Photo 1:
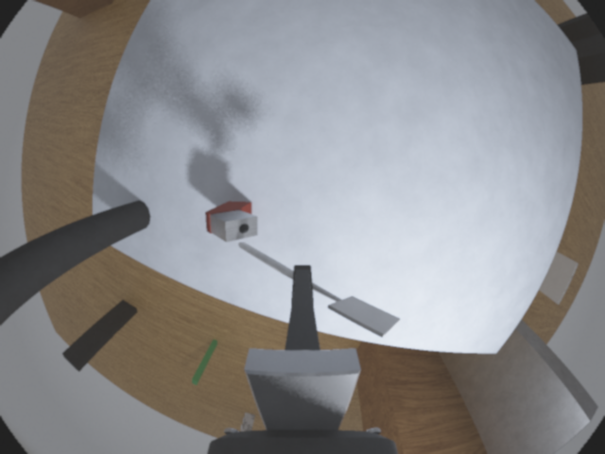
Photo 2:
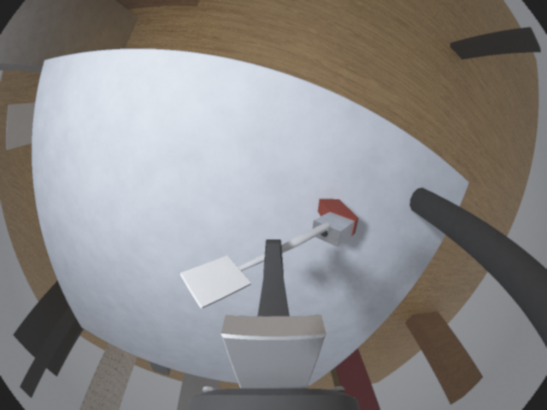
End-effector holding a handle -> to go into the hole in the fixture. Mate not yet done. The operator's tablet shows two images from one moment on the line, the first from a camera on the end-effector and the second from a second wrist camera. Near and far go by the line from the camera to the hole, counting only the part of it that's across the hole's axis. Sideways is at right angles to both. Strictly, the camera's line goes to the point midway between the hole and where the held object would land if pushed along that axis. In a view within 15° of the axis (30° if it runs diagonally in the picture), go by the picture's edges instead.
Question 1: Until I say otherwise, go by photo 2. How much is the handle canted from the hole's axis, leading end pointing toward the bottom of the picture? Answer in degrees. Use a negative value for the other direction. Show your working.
Leading end at x=329, y=224
50 mm back along its center line: x=302, y=238
If it were straight, that would be at x=302, y=240
The difference has a component of 1.1 px toward the top of the picture
At about 1.03 px/mm, that's 1.1 / 1.03 = 1.1 mm
Its tail end leans asin(1.1 / 50) = 1° that way, so its leading end points toward the bottom of the picture
Final answer: 1
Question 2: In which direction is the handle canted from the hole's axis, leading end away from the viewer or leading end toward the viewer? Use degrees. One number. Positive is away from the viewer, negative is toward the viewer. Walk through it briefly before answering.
Leading end at x=329, y=224
50 mm back along its center line: x=302, y=238
If it were straight, that would be at x=302, y=240
The difference has a component of 0.9 px toward the viewer
At about 0.74 px/mm, that's 0.9 / 0.74 = 1.2 mm
Its tail end leans asin(1.2 / 50) = 1° that way, so its leading end points away from the viewer
Final answer: 1
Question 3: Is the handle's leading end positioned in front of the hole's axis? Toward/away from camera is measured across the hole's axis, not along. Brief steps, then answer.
Photo 2: leading end at x=329, y=224, hole at x=323, y=232
Photo 1: leading end at x=240, y=243, hole at x=244, y=228
Let g be the gap along the axis, d the offset away from photo 2's camera, and s the offset downward in photo 2
s ≈ -5.0 mm
In photo 2 it looks -10.1 mm out along the axis: 0.62 g + 0.78 d + 0.01 s = -10.1
In photo 1 it looks 16.1 mm across the axis (down is positive): -0.98 d - 0.22 s = 16.1
Solving: g = 3.0 mm, d = -15.3 mm
Final answer: Yes
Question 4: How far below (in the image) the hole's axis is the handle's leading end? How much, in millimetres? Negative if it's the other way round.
-5.0
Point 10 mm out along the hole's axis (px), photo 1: x=249, y=230
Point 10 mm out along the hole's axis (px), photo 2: x=319, y=235
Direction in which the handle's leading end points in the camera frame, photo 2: [0.71, -0.19, 0.68]
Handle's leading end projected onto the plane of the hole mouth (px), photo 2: x=330, y=224
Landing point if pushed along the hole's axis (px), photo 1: x=239, y=243
